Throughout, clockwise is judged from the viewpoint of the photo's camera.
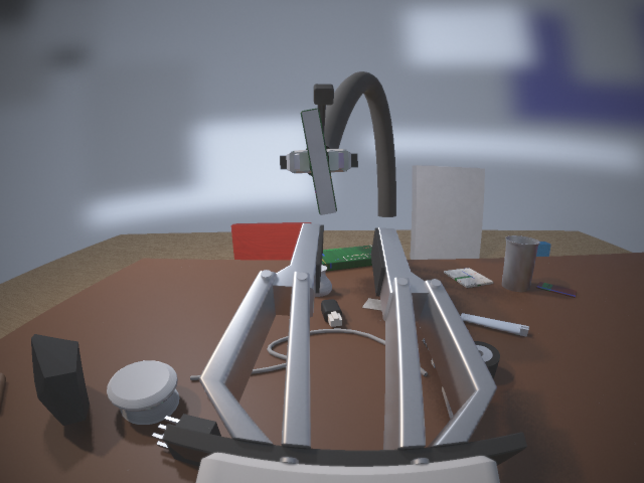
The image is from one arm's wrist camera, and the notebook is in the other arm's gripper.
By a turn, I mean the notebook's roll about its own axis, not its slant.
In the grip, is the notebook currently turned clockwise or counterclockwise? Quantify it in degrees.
counterclockwise, 8°

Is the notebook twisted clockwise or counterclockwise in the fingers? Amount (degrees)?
counterclockwise, 8°
